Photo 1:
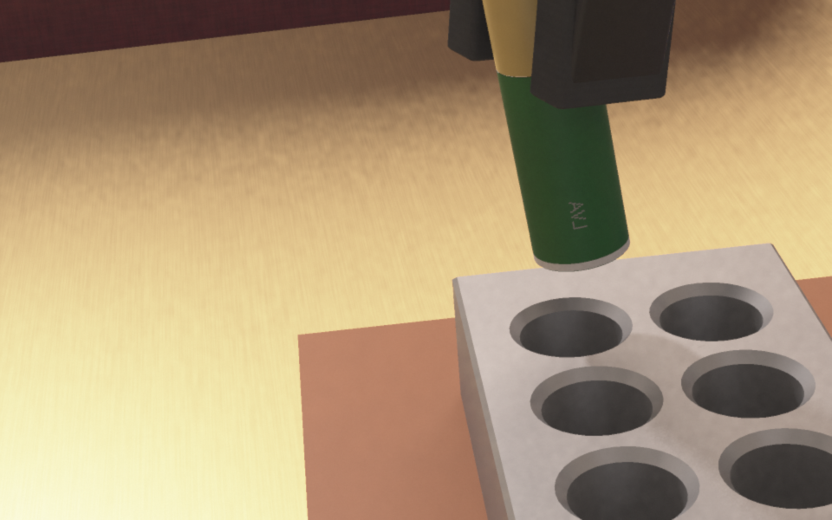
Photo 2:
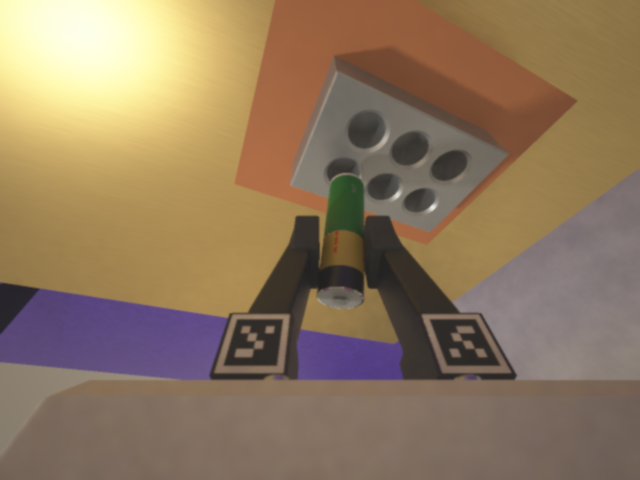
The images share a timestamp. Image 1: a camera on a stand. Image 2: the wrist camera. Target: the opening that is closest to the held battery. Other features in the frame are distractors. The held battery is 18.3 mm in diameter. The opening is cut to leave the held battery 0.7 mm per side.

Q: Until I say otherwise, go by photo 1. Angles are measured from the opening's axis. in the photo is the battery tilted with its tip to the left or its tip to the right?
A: right
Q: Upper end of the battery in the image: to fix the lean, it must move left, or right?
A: right
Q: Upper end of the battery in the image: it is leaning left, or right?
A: left
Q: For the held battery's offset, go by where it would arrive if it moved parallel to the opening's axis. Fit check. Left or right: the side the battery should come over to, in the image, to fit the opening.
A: Left
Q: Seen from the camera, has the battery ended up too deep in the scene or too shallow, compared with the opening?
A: Too deep
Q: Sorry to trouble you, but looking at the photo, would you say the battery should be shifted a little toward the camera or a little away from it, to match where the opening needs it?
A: toward
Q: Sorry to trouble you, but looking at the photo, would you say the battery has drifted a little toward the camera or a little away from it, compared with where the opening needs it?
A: away
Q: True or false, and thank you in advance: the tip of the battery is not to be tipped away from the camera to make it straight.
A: False
